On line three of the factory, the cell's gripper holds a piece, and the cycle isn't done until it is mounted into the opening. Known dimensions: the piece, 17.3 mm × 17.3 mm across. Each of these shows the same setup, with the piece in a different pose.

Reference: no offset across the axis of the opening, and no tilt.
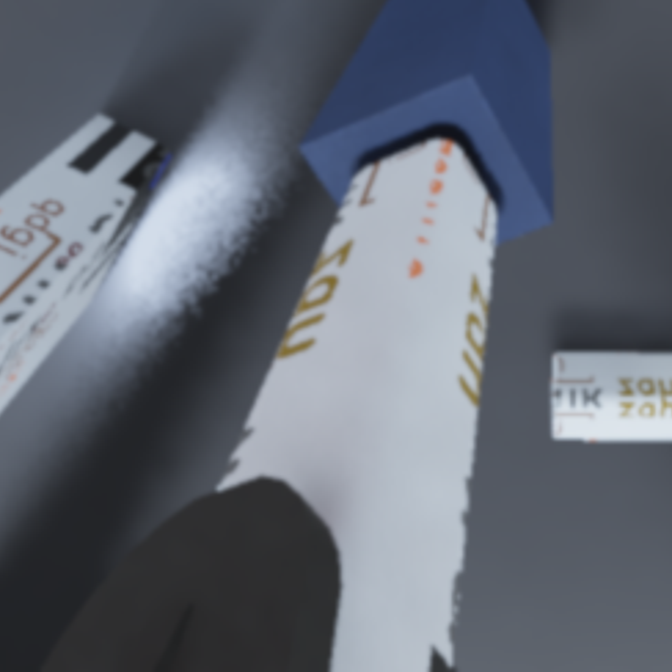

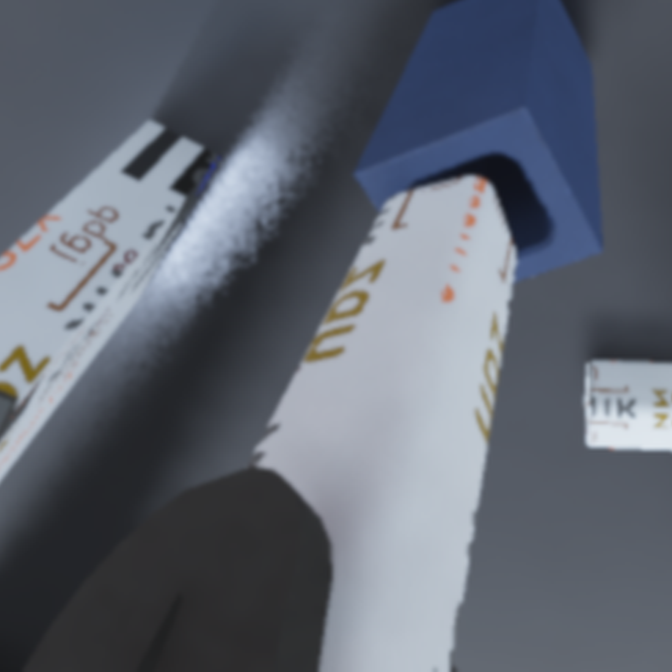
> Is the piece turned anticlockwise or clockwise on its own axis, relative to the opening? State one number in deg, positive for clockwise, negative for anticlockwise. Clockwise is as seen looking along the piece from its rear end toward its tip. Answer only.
7.4
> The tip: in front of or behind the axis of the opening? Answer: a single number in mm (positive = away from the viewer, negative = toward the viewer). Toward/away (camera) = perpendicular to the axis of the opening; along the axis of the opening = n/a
2.7
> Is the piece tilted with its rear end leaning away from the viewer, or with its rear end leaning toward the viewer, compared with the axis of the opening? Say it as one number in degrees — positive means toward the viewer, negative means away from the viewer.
6.5
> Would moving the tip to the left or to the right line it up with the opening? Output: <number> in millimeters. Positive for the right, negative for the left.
3.9
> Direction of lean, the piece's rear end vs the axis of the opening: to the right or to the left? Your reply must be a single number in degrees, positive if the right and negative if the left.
-2.7

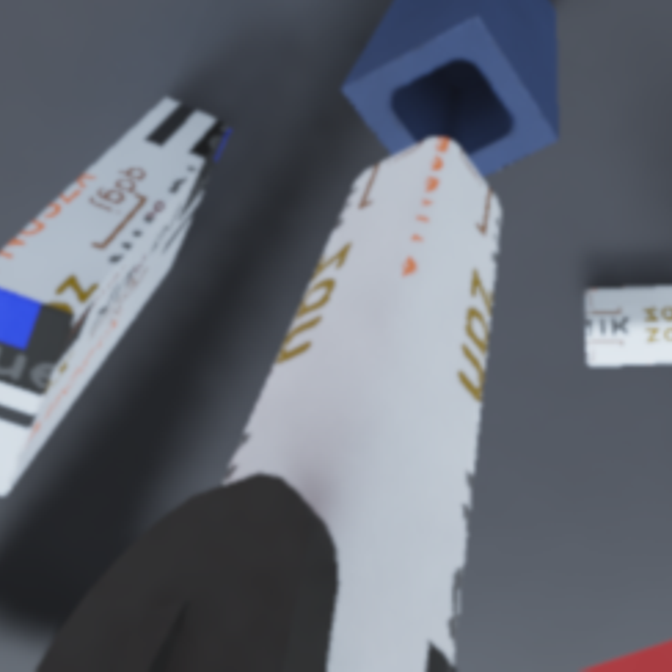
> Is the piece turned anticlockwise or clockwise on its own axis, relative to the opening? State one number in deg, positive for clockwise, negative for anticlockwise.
0.0
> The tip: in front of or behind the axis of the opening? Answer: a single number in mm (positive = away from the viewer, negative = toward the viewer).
-0.3
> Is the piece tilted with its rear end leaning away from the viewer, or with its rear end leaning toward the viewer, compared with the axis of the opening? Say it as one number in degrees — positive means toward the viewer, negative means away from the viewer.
0.0
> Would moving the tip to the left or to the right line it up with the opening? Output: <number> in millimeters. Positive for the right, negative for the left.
0.1
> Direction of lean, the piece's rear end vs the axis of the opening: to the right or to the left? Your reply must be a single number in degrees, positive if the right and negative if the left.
-0.1

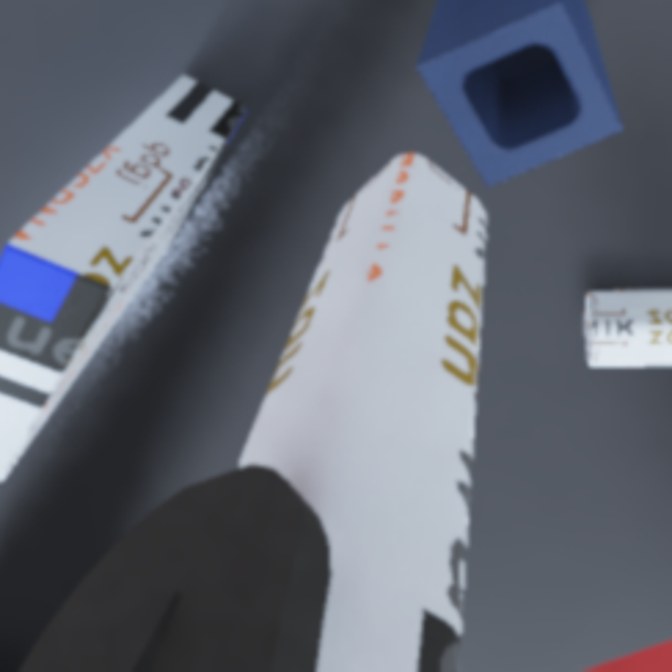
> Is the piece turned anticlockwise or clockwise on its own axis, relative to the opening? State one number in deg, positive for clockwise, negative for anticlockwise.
-20.3
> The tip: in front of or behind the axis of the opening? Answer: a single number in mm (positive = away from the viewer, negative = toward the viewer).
7.4
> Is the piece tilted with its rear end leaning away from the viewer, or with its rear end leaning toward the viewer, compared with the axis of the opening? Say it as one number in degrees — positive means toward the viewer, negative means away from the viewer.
2.2
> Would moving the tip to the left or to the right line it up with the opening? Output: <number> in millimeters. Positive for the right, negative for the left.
15.6
